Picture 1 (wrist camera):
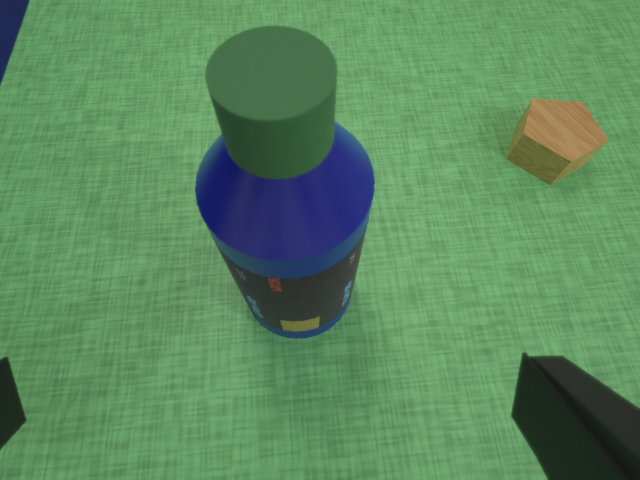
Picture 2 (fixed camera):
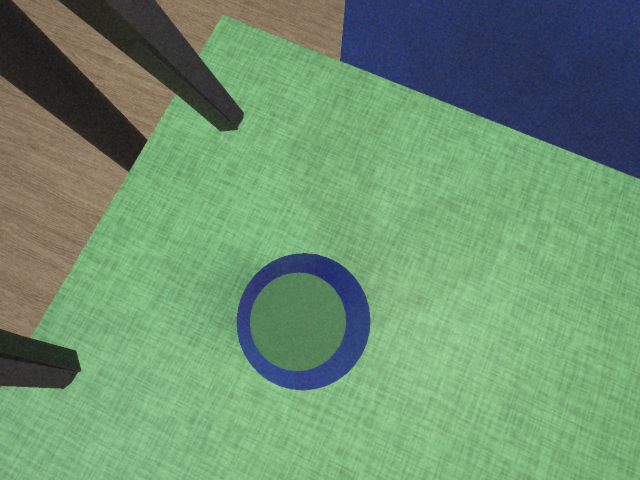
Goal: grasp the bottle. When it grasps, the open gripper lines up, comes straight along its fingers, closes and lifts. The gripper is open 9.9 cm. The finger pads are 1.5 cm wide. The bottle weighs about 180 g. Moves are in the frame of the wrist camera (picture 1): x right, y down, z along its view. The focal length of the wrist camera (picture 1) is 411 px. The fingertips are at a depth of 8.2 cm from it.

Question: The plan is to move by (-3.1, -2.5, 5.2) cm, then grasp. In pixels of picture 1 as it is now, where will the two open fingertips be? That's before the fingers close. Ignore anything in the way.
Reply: (41, 254) and (345, 252)

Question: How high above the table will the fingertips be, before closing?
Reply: 7.5 cm

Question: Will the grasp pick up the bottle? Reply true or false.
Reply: false
